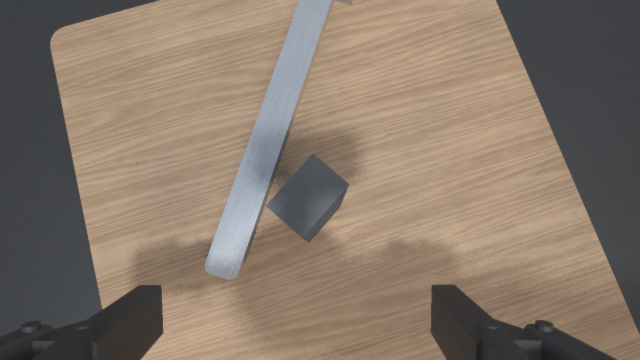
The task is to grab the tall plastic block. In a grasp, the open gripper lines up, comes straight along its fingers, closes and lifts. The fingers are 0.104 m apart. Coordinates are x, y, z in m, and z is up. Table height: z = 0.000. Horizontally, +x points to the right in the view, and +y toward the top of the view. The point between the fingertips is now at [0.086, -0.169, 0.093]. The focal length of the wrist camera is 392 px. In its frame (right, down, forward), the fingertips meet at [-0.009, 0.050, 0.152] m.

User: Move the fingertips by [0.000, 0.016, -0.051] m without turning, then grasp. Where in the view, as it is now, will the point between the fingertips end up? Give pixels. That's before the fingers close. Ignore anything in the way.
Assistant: [302, 264]

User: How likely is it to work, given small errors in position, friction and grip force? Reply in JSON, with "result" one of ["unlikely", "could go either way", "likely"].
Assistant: {"result": "unlikely"}

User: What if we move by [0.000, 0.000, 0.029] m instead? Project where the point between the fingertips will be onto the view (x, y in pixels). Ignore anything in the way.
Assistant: [290, 323]

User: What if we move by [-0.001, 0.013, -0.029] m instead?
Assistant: [298, 271]
